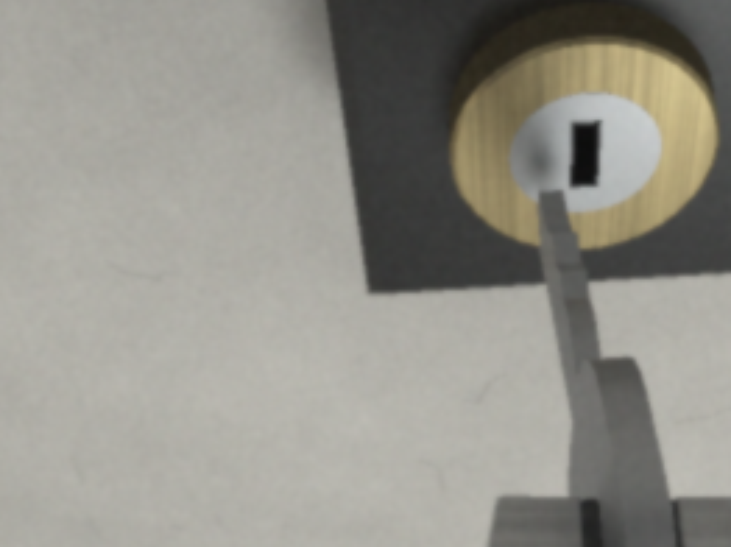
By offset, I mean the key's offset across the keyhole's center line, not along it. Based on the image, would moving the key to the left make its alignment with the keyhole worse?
Yes
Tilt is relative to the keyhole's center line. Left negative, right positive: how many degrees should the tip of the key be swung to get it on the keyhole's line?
4°
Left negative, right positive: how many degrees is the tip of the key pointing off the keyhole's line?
-4°
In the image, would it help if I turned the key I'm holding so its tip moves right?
Yes
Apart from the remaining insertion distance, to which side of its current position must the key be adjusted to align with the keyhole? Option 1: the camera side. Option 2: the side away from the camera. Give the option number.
1
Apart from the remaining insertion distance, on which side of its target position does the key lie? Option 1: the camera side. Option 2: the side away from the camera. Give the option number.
2
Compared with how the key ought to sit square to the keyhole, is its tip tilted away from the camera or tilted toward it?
Away from the camera
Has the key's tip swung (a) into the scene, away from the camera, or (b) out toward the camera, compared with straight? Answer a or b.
a
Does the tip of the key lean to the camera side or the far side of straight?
It leans to the far side, by 2°.
